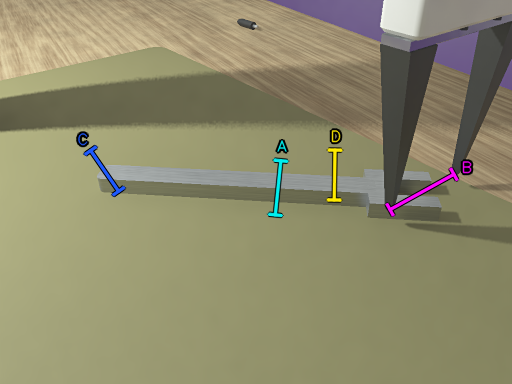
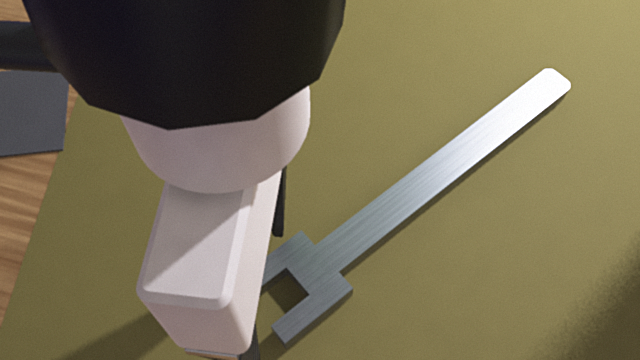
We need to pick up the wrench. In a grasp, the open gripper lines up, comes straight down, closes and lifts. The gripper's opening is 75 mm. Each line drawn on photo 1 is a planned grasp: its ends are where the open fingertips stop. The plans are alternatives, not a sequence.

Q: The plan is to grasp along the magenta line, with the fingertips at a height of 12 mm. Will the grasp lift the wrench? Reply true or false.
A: false

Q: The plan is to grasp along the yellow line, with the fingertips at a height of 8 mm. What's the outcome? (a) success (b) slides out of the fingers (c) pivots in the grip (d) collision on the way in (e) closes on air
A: c

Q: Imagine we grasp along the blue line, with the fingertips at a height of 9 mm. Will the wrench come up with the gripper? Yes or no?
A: No
